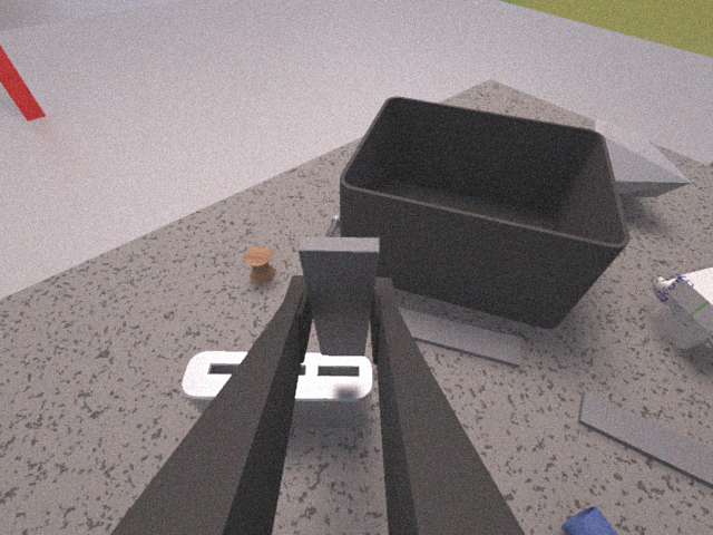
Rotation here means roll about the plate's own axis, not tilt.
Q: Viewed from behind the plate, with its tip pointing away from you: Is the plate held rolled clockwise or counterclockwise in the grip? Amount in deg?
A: 0.0 degrees
